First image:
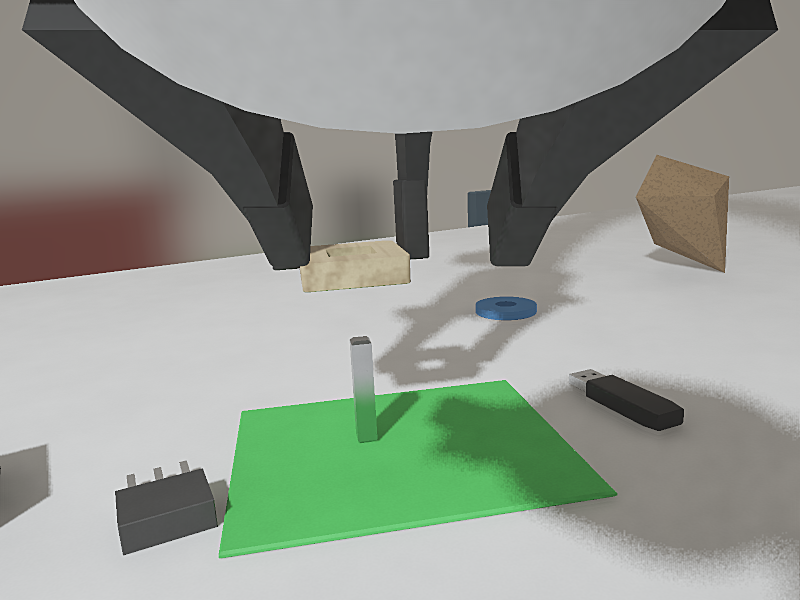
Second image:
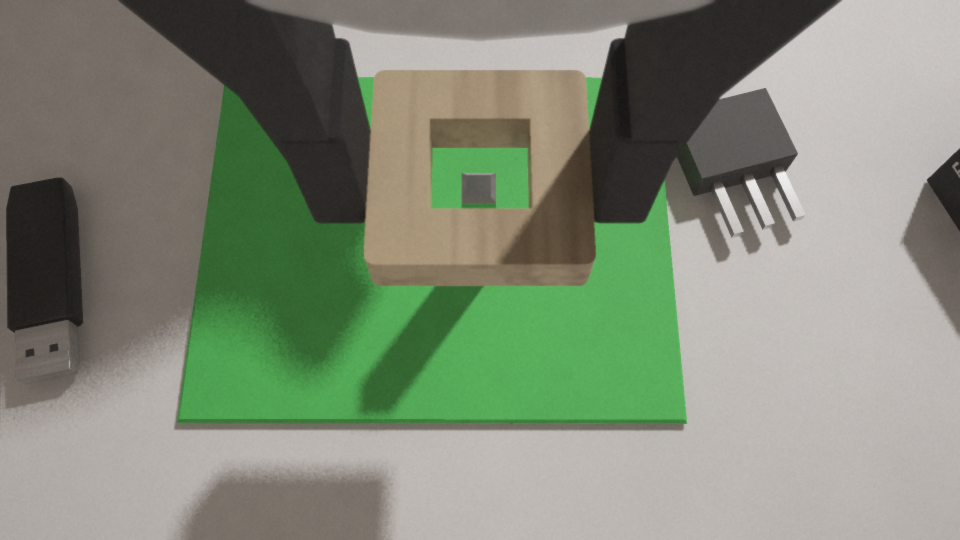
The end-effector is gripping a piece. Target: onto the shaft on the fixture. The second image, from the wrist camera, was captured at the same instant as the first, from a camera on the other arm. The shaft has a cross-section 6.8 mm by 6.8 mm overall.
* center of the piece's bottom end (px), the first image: [352, 277]
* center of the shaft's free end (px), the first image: [360, 338]
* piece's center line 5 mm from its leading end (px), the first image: [351, 263]
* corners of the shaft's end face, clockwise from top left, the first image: [352, 337], [366, 335], [368, 340], [354, 341]
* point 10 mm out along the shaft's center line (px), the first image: [358, 310]
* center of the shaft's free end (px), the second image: [478, 185]
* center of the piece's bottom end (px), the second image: [479, 189]
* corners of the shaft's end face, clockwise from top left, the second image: [466, 174], [490, 174], [490, 196], [466, 196]
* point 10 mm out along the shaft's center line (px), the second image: [478, 160]
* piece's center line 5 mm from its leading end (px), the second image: [479, 175]
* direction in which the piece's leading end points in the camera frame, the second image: [0.00, 0.38, 0.92]
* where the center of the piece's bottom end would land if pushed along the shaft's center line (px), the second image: [479, 236]
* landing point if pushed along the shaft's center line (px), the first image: [355, 329]
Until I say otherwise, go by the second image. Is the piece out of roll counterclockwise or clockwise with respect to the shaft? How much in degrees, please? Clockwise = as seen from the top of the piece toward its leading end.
counterclockwise, 0.1°
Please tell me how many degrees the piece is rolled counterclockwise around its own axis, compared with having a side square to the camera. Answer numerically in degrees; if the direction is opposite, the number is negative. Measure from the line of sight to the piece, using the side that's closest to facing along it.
0.0
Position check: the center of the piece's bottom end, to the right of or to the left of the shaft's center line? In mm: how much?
right, 0.2 mm
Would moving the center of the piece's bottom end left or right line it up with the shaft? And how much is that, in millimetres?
left, 0.2 mm
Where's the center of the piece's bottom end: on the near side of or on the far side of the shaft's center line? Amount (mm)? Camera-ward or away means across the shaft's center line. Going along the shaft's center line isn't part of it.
near side, 11.1 mm
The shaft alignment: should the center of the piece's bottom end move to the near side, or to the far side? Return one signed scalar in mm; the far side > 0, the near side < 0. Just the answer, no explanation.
11.1
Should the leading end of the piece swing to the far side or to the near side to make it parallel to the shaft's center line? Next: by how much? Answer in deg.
far side, 0.3°
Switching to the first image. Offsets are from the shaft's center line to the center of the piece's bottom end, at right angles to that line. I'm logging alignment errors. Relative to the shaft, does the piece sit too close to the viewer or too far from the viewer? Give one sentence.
It sits too far from the viewer.
